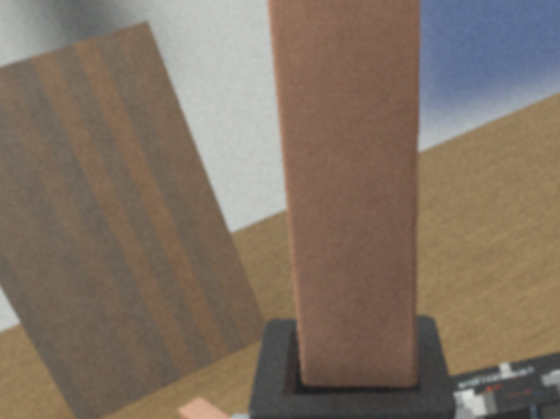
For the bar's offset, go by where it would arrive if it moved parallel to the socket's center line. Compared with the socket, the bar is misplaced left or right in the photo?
Right
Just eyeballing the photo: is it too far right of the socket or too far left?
It's too far right.
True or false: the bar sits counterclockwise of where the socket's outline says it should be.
False.
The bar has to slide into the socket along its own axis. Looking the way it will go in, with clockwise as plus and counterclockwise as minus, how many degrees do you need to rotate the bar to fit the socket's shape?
-6°
